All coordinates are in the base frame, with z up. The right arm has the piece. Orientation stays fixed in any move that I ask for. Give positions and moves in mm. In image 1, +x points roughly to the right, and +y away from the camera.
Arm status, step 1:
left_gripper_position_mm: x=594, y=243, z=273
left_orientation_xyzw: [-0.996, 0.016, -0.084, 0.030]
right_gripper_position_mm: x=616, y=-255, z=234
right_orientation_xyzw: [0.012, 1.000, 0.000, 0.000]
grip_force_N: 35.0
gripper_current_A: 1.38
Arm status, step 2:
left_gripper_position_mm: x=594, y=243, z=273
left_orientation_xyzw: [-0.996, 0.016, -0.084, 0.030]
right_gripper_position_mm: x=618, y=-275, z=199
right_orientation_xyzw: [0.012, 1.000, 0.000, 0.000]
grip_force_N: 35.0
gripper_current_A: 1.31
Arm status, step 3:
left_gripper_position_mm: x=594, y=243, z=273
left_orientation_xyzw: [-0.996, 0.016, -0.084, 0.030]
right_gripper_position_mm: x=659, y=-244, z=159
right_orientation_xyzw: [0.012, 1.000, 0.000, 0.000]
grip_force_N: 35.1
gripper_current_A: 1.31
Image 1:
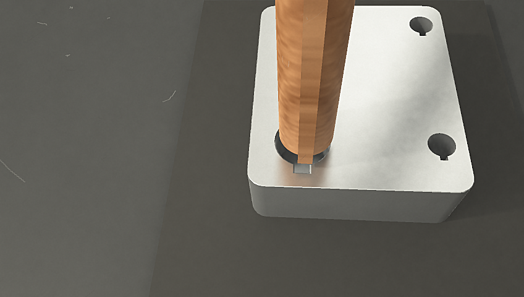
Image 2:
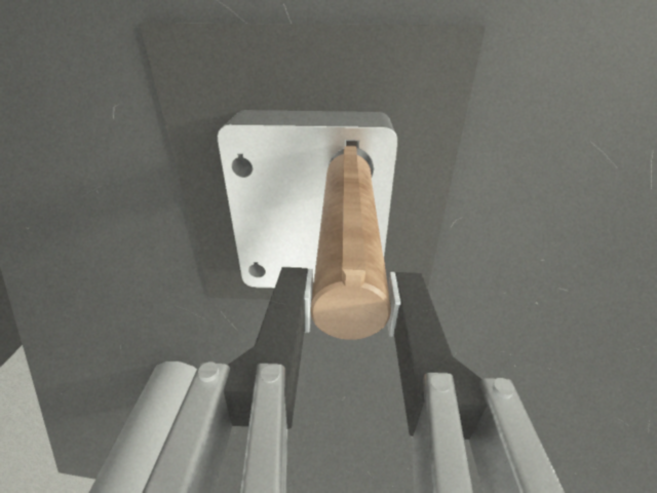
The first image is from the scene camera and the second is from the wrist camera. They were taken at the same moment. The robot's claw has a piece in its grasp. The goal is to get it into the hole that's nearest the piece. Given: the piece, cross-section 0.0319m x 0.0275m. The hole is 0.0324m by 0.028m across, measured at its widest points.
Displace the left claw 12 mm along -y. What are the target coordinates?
x=594, y=231, z=273
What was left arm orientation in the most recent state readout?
[-0.996, 0.016, -0.084, 0.030]
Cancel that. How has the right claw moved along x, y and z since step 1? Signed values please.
x=43, y=11, z=-75
